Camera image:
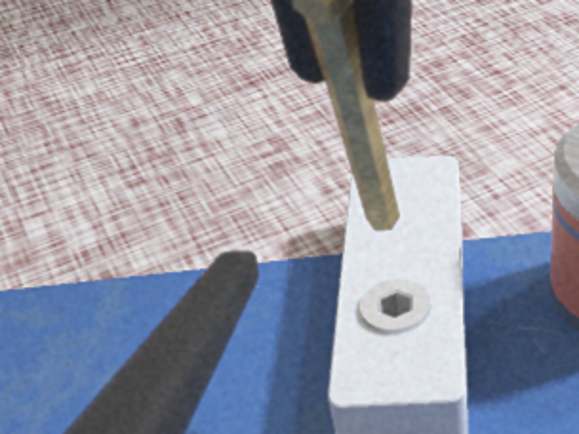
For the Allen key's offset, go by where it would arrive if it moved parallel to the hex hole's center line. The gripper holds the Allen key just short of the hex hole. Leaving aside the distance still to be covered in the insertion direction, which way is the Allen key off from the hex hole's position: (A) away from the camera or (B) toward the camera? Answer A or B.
B
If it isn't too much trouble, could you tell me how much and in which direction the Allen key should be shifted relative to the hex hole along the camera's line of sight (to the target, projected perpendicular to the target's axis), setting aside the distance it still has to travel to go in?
3.0 mm away from the camera
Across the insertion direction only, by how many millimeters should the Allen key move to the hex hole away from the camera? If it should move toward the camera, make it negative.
+3.0 mm
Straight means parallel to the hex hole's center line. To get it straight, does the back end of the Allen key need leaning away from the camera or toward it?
Away from the camera
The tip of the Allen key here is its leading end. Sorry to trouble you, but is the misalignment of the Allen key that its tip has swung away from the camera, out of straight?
Yes
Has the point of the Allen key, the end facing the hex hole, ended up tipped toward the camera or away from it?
Away from it
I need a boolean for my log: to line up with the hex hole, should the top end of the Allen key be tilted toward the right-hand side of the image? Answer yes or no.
yes
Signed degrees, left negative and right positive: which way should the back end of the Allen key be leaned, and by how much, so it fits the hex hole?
+4°
